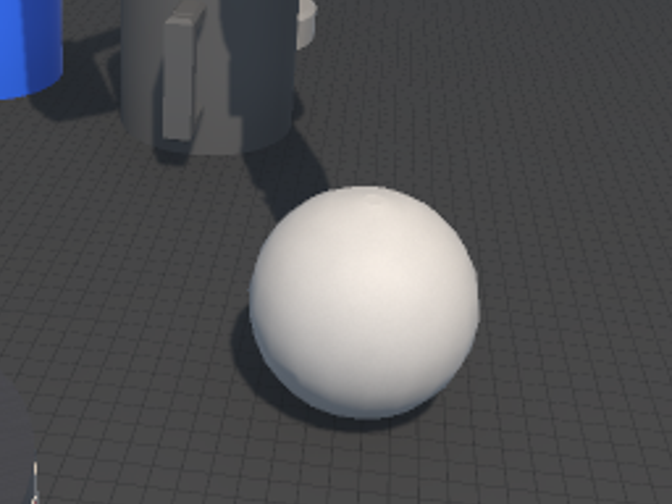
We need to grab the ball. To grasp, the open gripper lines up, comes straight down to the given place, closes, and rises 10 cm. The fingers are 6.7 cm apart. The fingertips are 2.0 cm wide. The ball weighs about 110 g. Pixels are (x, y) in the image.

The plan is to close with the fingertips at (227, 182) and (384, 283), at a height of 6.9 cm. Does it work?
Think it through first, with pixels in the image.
Way in: clear.
Between the pads: nothing. They close 0.5 cm short of it.
Answer: No
